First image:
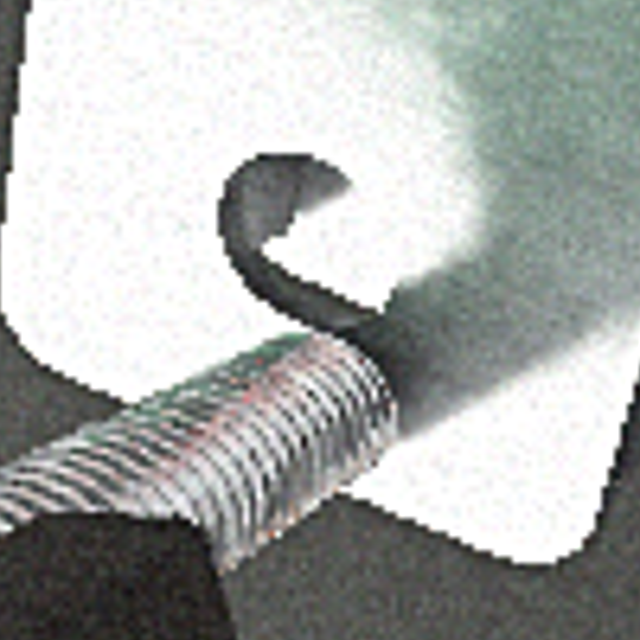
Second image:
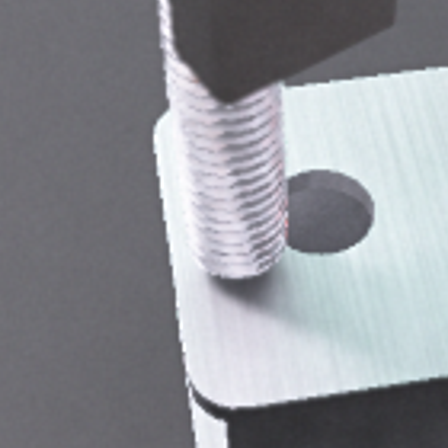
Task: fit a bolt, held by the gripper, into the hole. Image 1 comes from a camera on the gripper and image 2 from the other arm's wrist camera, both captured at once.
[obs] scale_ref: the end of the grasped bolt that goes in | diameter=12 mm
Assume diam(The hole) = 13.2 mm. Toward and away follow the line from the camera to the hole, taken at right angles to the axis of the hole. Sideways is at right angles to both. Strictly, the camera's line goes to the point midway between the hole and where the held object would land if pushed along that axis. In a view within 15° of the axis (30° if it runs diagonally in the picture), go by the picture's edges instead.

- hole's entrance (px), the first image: (306, 241)
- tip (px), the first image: (322, 403)
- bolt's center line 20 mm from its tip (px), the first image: (170, 492)
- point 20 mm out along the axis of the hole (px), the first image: (152, 308)
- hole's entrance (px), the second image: (320, 211)
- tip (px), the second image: (238, 239)
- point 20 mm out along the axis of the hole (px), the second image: (320, 97)
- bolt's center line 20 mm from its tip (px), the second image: (228, 122)
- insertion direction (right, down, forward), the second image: [0.00, 0.63, 0.78]
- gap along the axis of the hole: 0.28 cm
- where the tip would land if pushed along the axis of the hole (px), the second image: (239, 254)
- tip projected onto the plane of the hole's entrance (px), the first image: (340, 392)
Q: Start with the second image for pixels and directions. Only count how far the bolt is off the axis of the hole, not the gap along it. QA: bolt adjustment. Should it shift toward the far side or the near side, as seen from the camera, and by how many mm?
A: Far side, 6.0 mm
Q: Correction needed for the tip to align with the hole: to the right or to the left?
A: right
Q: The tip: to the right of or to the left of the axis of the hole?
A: left
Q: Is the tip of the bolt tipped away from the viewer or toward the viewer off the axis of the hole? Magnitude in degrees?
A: toward, 1°
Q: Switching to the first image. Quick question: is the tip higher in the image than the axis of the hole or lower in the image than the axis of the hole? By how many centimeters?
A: lower, 1.03 cm
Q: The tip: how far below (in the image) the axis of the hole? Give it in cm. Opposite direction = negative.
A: +1.03
